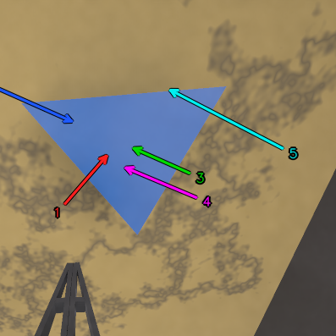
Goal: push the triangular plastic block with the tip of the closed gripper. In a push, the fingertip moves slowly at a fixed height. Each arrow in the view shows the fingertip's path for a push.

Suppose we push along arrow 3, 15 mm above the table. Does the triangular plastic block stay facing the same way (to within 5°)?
Yes.
